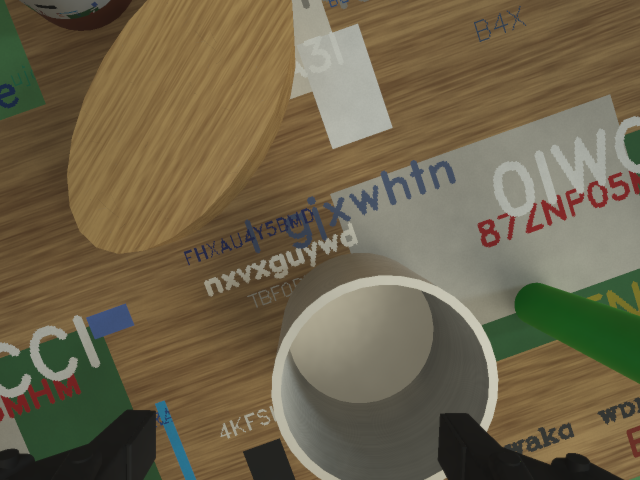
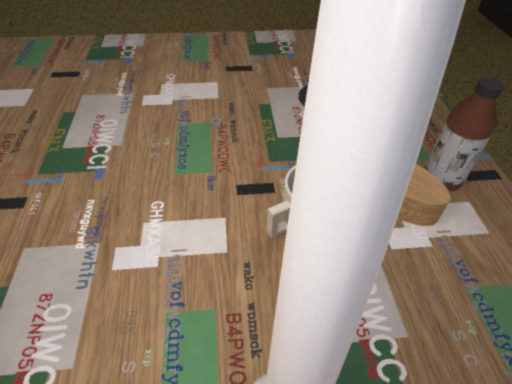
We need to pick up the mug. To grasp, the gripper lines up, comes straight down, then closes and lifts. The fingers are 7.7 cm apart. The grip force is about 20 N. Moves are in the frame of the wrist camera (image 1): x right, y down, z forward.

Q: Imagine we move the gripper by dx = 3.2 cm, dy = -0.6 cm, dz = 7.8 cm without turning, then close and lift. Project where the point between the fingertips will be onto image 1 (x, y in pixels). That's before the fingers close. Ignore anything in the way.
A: (378, 345)

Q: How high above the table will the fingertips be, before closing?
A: 4.6 cm

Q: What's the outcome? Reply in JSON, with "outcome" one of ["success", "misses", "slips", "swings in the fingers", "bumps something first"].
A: {"outcome": "bumps something first"}

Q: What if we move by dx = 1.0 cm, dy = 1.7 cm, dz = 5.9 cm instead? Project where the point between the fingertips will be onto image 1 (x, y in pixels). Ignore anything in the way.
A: (331, 415)

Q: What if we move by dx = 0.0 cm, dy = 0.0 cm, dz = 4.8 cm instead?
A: (303, 380)

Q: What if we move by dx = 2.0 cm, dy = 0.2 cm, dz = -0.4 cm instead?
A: (372, 449)

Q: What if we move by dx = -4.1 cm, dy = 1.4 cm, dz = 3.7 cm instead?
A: (189, 431)

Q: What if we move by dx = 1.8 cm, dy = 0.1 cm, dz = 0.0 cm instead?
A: (363, 438)
